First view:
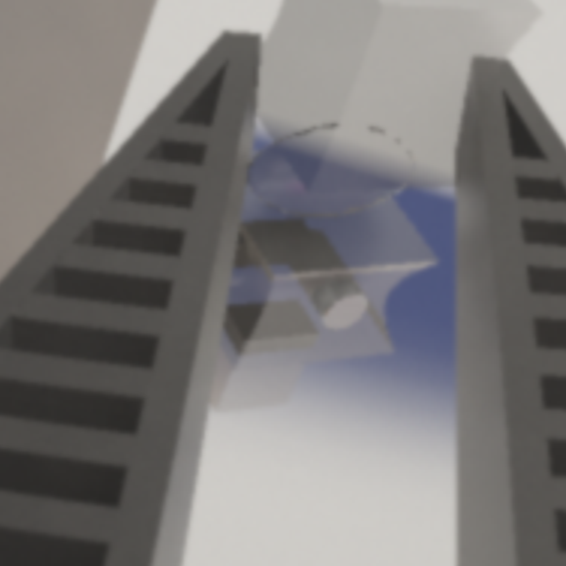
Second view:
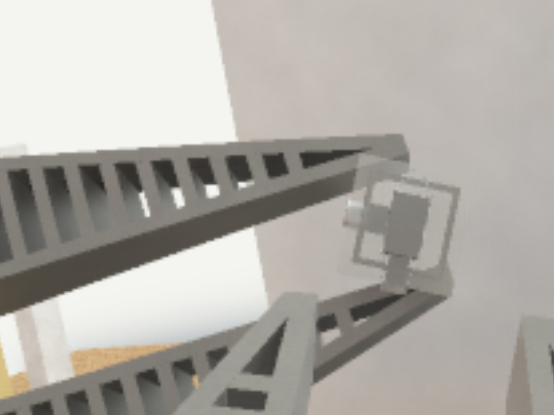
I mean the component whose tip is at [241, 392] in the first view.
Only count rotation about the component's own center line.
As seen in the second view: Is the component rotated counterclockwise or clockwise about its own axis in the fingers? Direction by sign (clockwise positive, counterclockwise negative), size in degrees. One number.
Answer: 30
